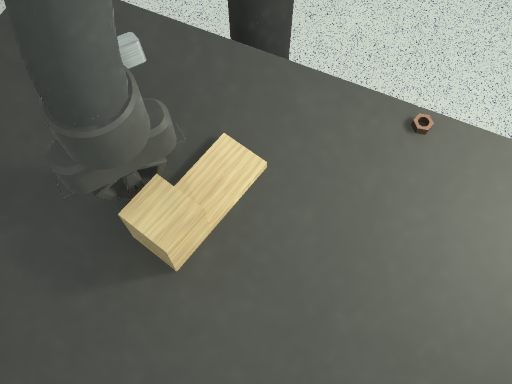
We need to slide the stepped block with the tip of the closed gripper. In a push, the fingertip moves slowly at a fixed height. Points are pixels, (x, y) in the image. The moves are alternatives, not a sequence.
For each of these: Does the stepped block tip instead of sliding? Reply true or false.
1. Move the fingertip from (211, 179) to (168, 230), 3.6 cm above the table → false
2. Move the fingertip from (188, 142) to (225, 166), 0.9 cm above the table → false
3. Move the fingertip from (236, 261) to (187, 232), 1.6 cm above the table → false
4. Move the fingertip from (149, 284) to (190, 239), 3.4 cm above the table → false
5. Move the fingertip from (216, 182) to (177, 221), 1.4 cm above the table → false
